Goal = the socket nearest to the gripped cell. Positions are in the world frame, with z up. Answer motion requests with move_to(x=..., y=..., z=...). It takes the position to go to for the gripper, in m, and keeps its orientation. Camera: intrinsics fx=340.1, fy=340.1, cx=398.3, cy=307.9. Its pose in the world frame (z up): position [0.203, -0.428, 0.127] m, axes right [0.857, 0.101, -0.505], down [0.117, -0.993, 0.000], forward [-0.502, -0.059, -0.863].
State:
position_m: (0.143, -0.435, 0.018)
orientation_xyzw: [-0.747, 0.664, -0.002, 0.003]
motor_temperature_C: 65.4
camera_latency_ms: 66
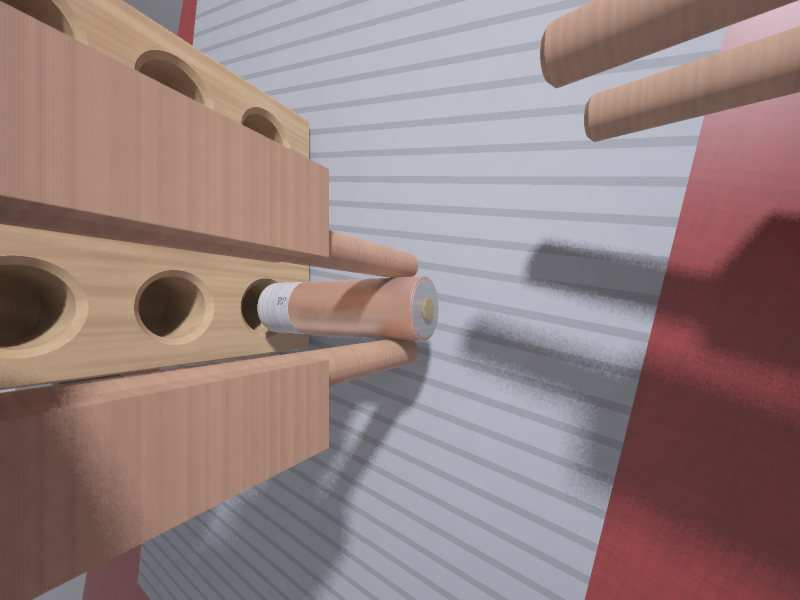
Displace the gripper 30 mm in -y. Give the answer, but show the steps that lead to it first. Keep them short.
Now at (0.143, -0.435, 0.018)
Move by (0.000, -0.030, 0.000)
x: 0.143 + 0.000 = 0.143
y: -0.435 - 0.030 = -0.465
z: 0.018 + 0.000 = 0.018
=> move_to(x=0.143, y=-0.465, z=0.018)
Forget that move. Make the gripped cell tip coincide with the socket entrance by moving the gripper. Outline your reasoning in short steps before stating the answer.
Now at (0.143, -0.435, 0.018)
Move by (-0.007, -0.001, 0.000)
x: 0.143 - 0.007 = 0.136
y: -0.435 - 0.001 = -0.436
z: 0.018 + 0.000 = 0.018
=> move_to(x=0.136, y=-0.436, z=0.018)
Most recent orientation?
[-0.747, 0.664, -0.002, 0.003]
